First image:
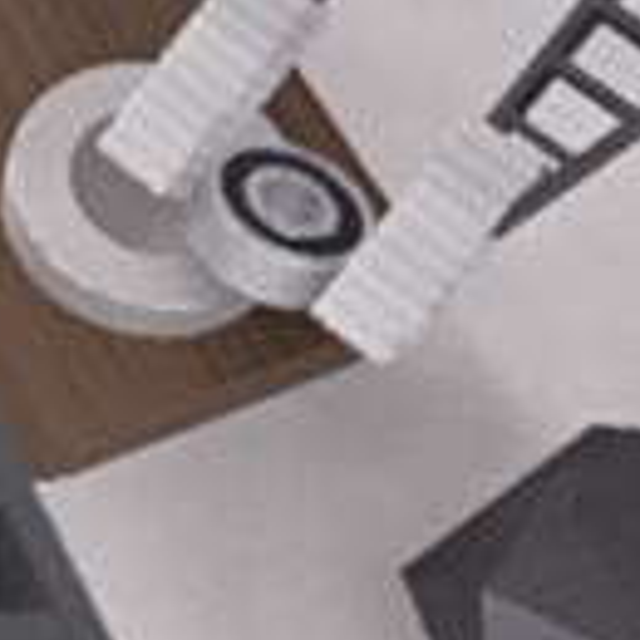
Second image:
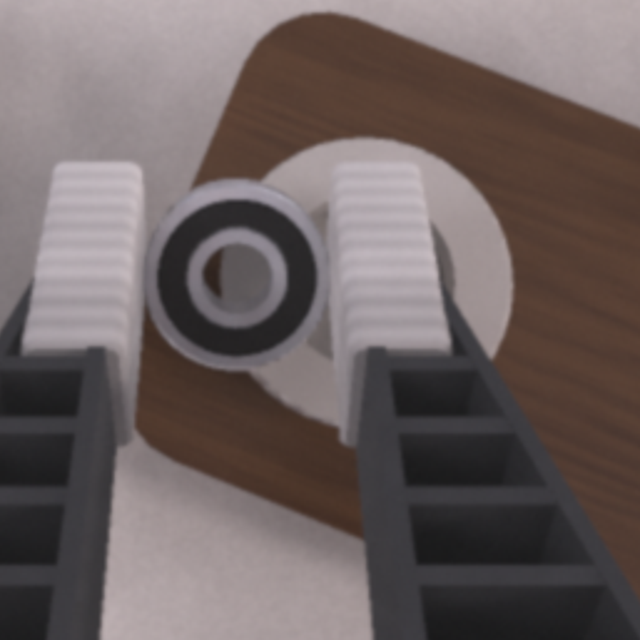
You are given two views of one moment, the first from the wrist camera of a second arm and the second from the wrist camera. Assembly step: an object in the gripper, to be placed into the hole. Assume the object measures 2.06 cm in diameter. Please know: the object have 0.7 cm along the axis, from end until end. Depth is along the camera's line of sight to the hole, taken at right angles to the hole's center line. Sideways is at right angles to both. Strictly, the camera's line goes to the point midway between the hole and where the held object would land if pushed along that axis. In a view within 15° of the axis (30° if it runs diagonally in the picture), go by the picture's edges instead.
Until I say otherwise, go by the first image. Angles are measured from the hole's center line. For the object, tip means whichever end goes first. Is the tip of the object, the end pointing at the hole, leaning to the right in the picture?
No
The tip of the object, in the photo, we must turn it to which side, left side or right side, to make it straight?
right
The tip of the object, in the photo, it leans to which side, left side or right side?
left
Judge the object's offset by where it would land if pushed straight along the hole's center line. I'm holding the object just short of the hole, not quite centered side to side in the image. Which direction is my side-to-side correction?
Leftward.
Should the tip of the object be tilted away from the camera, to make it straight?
Yes
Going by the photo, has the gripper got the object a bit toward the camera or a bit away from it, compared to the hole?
A bit toward the camera, 5.5 mm.
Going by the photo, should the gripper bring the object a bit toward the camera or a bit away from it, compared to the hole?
A bit away from the camera, 5.5 mm.
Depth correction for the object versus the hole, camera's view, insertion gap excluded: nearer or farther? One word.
farther
